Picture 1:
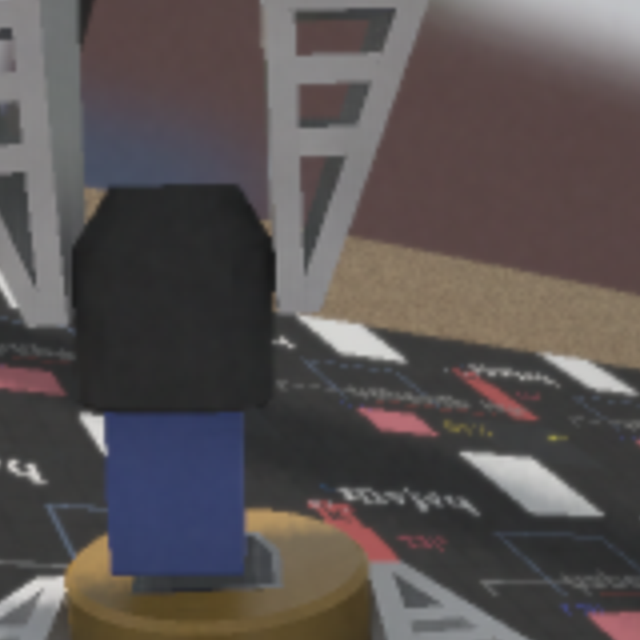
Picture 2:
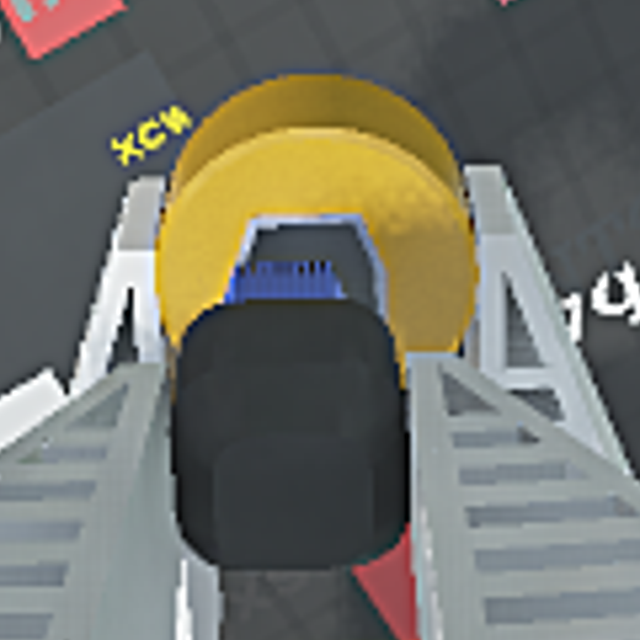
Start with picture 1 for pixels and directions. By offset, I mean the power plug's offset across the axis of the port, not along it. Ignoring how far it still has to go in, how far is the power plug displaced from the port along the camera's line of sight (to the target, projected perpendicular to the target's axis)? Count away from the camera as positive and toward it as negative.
-2.9 mm
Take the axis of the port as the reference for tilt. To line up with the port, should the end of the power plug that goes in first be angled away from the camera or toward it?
away
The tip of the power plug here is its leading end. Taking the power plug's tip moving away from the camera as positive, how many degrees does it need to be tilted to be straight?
4°
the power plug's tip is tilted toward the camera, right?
yes
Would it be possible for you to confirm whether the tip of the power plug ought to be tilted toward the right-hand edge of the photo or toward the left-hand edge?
It ought to be tilted toward the right-hand edge.
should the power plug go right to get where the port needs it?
yes
